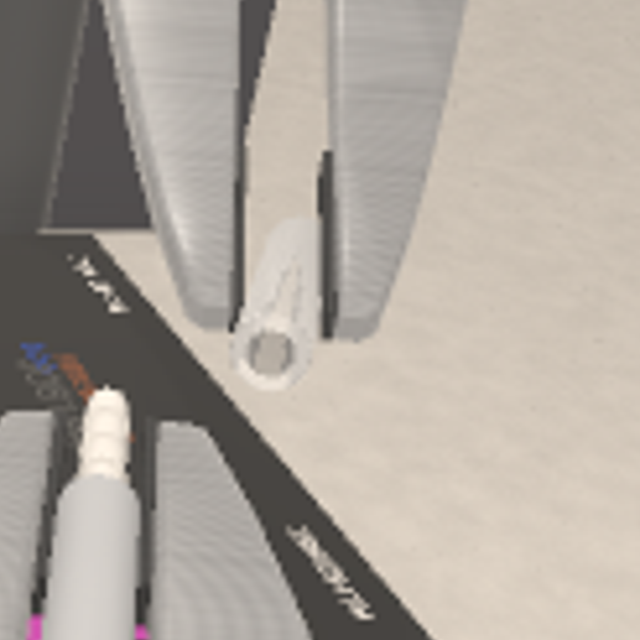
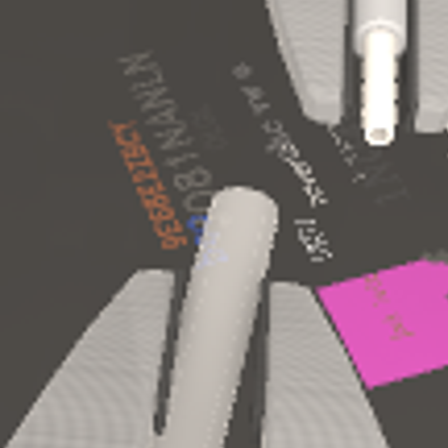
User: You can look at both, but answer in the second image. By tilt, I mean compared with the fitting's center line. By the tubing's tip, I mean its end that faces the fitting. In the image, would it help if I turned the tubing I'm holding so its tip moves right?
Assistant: No

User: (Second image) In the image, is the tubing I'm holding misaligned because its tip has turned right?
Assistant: Yes

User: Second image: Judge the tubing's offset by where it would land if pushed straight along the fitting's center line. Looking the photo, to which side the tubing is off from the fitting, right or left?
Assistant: Left

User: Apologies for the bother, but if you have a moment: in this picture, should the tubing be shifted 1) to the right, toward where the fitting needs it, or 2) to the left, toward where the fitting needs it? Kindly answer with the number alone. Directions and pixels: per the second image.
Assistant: 1

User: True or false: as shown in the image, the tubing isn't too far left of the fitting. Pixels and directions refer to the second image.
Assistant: False

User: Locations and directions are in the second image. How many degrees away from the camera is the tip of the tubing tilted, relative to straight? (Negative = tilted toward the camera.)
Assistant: -8.8°
